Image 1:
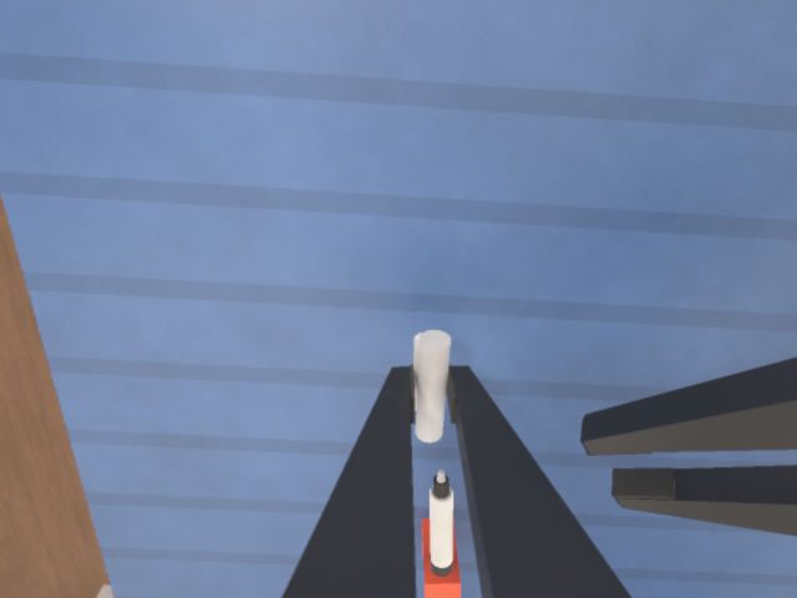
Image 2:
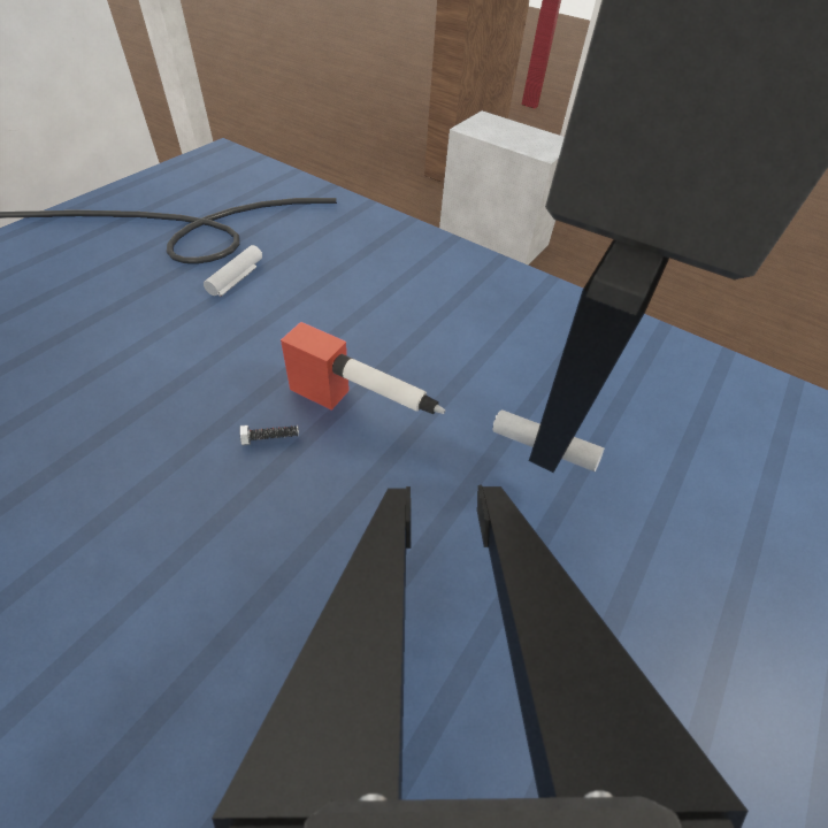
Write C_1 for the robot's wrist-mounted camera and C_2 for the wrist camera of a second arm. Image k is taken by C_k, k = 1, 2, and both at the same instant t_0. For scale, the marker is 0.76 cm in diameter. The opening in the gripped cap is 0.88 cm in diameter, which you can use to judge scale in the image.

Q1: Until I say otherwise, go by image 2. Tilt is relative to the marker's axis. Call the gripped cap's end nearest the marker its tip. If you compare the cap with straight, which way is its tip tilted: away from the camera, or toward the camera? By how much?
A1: Away from the camera, 8 degrees

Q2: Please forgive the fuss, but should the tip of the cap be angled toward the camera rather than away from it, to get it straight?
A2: Yes

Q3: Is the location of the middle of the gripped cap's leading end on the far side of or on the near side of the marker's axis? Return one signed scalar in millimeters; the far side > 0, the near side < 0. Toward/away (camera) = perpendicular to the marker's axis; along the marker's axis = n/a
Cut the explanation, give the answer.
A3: 0.3

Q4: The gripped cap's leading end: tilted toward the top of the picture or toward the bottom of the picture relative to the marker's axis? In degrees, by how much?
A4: 3 deg down

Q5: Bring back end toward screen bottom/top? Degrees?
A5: Toward screen bottom, 3°

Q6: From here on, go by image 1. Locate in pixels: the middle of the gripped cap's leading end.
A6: [428, 432]

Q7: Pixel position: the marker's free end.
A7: [441, 471]

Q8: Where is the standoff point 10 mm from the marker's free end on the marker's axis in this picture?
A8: [441, 453]

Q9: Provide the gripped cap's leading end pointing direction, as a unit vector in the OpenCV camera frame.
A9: [-0.02, 0.84, 0.54]

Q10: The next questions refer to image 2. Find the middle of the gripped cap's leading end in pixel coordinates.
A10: [497, 420]

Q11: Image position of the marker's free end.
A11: [444, 412]

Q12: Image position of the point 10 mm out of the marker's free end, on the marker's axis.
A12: [463, 420]

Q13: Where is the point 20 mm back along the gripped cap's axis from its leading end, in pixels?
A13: [537, 436]

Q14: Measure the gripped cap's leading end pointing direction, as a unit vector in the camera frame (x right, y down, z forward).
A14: [-0.84, -0.34, 0.41]

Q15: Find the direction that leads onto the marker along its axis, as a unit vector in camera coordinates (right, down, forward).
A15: [-0.87, -0.41, 0.27]

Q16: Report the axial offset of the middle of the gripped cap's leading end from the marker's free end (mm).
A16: 25.0

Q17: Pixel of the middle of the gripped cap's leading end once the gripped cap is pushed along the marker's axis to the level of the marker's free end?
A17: [450, 399]

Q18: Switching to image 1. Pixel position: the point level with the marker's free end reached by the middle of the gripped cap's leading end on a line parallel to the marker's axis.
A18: [429, 478]

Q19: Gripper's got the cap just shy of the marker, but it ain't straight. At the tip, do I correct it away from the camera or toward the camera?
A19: Toward

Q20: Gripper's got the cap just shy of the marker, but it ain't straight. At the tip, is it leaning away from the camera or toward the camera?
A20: Away

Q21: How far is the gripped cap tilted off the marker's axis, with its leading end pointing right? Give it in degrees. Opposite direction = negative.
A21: -4

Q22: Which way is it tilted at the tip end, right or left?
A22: left
